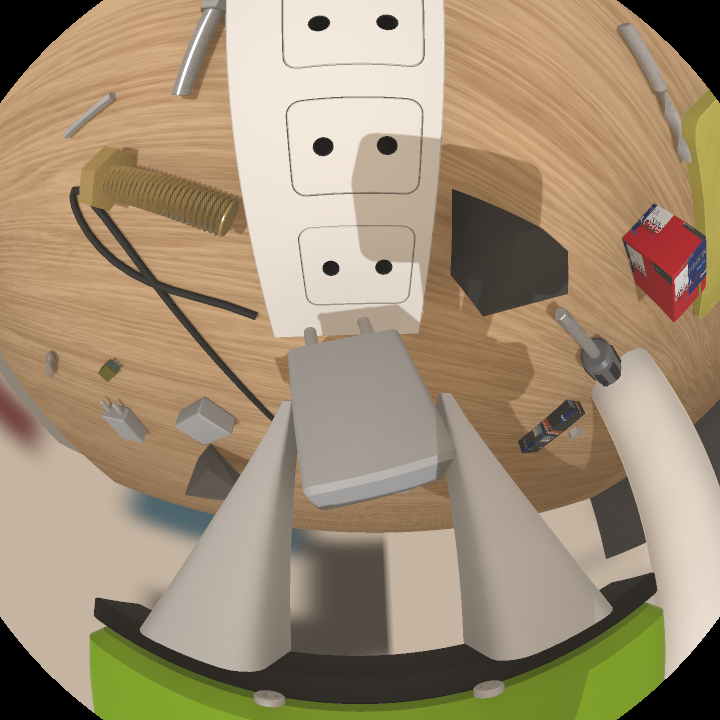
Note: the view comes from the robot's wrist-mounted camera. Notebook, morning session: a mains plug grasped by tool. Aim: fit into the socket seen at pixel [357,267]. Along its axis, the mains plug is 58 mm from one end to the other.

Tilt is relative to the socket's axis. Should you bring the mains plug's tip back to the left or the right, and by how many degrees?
The right, 12.1°
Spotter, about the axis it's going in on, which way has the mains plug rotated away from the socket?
Counterclockwise
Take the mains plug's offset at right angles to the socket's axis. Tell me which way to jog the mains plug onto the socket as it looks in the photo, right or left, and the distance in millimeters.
Right, 7 millimeters
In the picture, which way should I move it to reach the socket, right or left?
right
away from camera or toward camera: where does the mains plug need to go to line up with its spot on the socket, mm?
toward camera, 16 mm
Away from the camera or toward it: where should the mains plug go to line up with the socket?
Toward it
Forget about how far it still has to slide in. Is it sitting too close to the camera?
No
